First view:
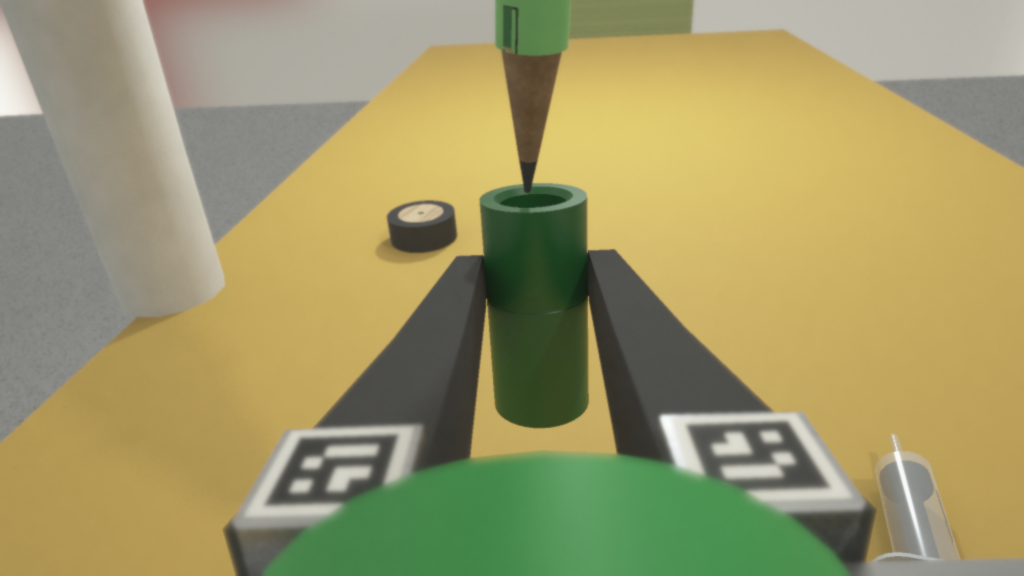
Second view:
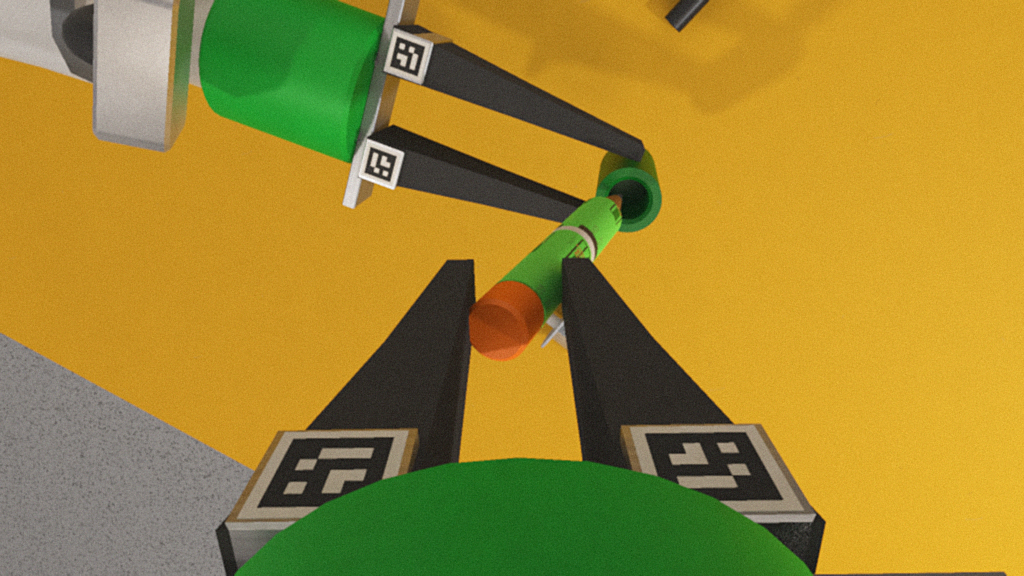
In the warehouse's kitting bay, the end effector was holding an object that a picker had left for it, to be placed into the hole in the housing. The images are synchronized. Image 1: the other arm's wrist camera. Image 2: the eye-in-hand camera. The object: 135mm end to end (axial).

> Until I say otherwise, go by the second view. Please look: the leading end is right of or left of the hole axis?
Left
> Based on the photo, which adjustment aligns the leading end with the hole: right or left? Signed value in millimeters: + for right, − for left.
3.3
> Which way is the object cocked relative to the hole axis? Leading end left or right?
Right
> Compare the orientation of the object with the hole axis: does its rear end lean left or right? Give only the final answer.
Left
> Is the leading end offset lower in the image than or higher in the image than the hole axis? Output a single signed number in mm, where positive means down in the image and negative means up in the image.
-2.5
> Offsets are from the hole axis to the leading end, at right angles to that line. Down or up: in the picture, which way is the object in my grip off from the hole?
up
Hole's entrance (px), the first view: (533, 196)
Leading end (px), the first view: (527, 191)
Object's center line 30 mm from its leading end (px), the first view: (531, 67)
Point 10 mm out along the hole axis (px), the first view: (531, 157)
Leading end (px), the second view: (620, 195)
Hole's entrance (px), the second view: (628, 200)
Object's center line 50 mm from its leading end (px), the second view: (589, 229)
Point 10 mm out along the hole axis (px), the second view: (628, 207)
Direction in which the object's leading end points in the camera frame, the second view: [0.35, -0.36, 0.87]
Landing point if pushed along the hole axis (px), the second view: (620, 194)
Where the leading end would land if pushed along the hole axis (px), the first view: (527, 201)
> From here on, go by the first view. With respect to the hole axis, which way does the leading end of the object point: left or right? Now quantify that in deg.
Left, 4°
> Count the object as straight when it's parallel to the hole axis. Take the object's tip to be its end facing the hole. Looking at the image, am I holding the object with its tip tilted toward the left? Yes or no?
Yes
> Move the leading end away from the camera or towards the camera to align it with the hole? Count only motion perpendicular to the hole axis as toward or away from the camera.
Away
